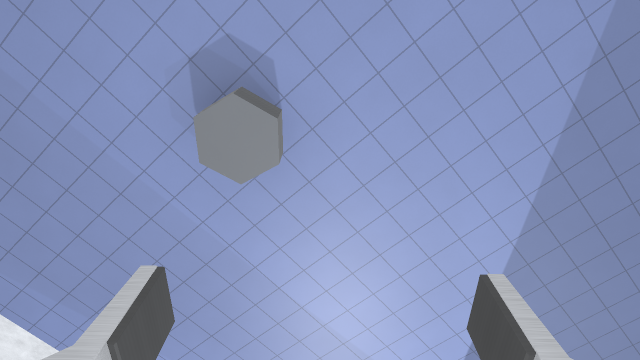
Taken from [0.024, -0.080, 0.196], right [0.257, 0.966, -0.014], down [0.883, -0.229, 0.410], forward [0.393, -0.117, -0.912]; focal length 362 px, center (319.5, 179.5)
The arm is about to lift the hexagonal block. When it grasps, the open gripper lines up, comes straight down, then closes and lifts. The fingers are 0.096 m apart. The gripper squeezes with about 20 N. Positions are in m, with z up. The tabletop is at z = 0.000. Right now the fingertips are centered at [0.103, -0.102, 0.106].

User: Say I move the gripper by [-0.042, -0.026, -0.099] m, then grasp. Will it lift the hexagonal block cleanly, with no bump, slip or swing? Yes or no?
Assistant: Yes

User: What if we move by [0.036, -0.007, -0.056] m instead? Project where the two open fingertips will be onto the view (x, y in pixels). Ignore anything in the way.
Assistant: [230, 272] and [422, 277]

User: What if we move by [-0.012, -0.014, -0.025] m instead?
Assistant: [147, 230] and [405, 236]
